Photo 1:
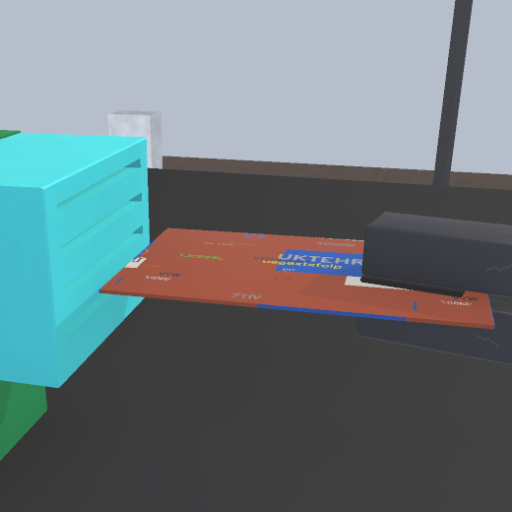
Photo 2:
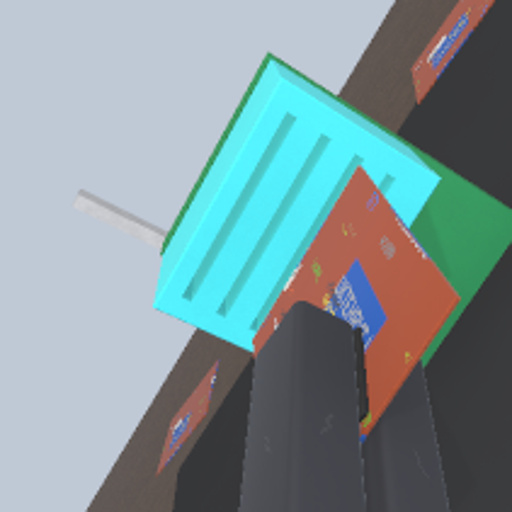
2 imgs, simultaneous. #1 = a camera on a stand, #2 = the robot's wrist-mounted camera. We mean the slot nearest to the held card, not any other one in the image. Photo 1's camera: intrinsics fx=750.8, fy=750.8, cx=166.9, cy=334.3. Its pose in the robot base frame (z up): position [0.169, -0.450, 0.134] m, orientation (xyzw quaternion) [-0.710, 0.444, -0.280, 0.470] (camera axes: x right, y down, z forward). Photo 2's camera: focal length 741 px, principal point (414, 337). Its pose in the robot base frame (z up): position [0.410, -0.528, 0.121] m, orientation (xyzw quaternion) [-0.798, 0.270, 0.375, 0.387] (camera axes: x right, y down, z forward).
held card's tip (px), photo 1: (136, 256)
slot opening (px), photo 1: (108, 257)
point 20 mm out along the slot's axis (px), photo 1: (179, 262)
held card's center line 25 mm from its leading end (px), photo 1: (229, 263)
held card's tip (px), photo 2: (305, 255)
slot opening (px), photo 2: (304, 246)
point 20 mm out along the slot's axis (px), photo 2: (312, 273)
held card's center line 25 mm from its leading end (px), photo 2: (316, 292)
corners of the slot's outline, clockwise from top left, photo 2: (355, 153), (364, 159), (258, 332), (248, 328)
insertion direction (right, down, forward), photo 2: [-0.23, -0.43, 0.87]
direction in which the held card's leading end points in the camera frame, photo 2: [-0.23, -0.43, 0.87]
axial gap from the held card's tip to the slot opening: 8 mm
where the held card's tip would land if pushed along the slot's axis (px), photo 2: (302, 245)
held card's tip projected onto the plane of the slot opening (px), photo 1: (108, 254)

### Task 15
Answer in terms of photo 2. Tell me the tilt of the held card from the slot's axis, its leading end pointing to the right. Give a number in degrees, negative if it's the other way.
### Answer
0

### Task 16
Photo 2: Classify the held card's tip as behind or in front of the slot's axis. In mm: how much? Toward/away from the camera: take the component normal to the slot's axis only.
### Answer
1 mm in front

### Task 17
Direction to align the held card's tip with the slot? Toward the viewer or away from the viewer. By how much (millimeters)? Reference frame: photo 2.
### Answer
1 mm away

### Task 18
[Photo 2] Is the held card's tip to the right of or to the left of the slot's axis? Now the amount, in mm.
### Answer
1 mm left

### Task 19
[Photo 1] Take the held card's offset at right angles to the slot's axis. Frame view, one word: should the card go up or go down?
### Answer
down

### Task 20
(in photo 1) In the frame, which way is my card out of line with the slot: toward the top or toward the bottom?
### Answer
top
